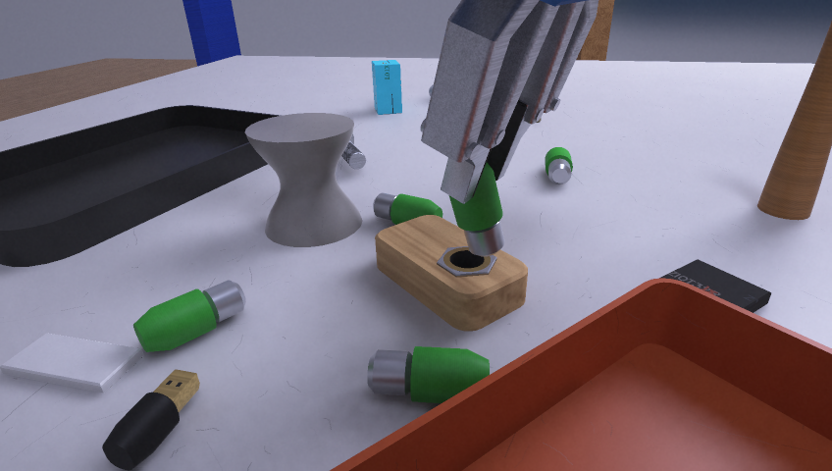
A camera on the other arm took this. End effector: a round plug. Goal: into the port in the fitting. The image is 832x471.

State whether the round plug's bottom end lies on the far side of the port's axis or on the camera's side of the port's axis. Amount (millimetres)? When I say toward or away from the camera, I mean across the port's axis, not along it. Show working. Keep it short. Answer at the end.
Leading end at [487, 248], port at [467, 259]
Gap along the axis ≈ 11.7 mm
Pushed straight in, it lands at [486, 275]
Its miss has a component of 15.2 px towards the camera
Scale that way ≈ 1.34 px/mm
Offset = 15.2 / 1.34 = 11.3 mm
So: camera's side, 11.3 mm

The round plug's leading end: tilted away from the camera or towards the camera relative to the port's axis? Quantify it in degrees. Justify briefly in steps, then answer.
If it were straight, the round plug would be seen about 60° from end-on
It's seen about 56° from end-on
Its tail end leans 60 - 56 = 4° towards the camera, so its leading end points away from the camera
So: away, 4 degrees

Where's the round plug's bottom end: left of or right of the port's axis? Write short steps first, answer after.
Leading end at [487, 248], port at [467, 259]
Gap along the axis ≈ 11.7 mm
Pushed straight in, it lands at [486, 275]
Its miss has a component of 20.0 px right
Scale that way ≈ 2.54 px/mm
Offset = 20.0 / 2.54 = 7.9 mm
So: right

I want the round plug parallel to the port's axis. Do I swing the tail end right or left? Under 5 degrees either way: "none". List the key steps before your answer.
Leading end at [487, 248]
20 mm back along its center line: [476, 203]
If it were straight, that would be at [489, 200]
The difference has a component of 13.9 px left
At about 2.84 px/mm, that's 13.9 / 2.84 = 4.9 mm
Its tail end leans asin(4.9 / 20) = 14° that way, so its leading end points right
So: right

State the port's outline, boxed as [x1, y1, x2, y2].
[449, 250, 484, 268]

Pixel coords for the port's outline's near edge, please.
[466, 268]

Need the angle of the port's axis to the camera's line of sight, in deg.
59 degrees

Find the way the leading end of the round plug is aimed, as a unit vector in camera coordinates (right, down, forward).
[0.27, 0.82, 0.50]
